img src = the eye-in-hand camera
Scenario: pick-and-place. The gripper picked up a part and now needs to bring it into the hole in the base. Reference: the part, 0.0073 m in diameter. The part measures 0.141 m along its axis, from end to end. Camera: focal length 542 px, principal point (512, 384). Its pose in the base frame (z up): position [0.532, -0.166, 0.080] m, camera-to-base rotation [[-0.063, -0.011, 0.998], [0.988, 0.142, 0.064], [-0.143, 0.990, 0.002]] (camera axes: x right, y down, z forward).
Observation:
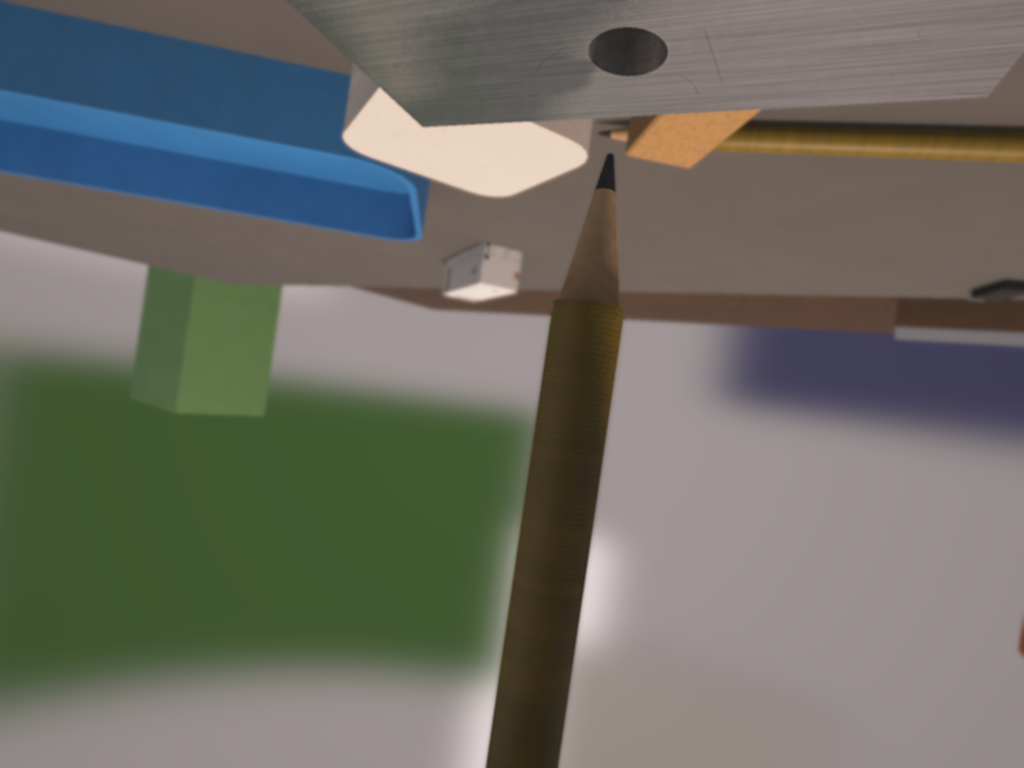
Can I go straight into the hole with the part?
Yes. It's lined up and straight, so slide it straight in.
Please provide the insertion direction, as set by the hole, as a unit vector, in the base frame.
[0.00, 0.00, -1.00]
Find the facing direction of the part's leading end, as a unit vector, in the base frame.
[0.00, 0.00, -1.00]
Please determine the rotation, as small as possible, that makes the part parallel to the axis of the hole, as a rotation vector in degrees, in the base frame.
[0, 0, 0]
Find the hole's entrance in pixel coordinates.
(627, 53)
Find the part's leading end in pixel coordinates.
(610, 154)
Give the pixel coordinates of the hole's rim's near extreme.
(631, 27)
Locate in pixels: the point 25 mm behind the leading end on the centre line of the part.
(574, 400)
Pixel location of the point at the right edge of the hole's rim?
(667, 56)
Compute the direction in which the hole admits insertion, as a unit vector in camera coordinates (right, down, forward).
[0.14, -0.99, 0.00]
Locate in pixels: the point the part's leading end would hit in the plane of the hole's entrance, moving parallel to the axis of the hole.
(625, 53)
